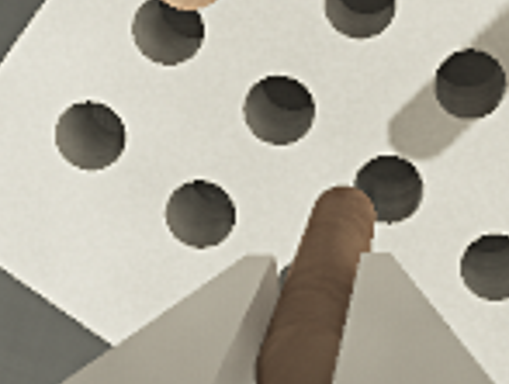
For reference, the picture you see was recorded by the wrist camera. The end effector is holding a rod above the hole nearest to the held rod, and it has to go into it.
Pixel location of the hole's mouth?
(388, 189)

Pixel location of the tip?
(343, 216)

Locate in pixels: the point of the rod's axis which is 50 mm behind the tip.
(313, 335)

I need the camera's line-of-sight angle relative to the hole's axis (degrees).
17 degrees

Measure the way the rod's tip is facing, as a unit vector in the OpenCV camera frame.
[0.01, -0.07, 1.00]

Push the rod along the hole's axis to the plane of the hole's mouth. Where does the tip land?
(347, 193)

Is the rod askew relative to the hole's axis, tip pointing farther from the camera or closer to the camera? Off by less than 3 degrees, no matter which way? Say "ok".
Farther

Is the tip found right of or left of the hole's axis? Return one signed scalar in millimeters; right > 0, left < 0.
-4.8

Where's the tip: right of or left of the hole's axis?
Left

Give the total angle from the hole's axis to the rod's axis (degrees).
7 degrees
